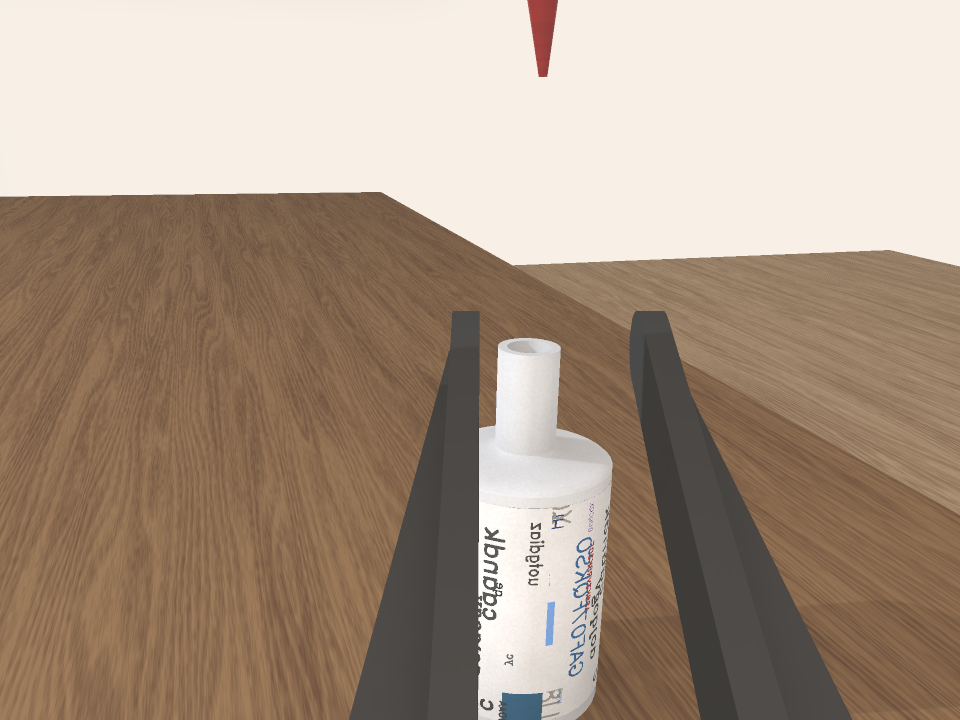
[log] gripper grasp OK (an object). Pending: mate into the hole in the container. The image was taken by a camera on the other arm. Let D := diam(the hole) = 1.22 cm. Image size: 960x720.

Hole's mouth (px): [529, 346]
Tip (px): [543, 76]
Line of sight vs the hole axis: 74°
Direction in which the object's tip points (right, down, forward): [0.02, 0.96, 0.29]
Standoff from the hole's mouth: 69.9 mm
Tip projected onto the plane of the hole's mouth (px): [531, 354]
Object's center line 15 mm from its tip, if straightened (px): [545, 9]

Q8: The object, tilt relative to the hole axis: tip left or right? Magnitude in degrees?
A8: Right, 3°

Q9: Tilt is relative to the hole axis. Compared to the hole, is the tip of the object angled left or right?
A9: Right.

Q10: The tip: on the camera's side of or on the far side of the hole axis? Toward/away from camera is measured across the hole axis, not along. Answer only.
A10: Camera's side

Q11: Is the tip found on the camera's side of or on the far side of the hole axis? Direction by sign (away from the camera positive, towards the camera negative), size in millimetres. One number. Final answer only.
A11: -7.1

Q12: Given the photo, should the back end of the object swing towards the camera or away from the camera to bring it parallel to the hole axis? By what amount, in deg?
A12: 0°
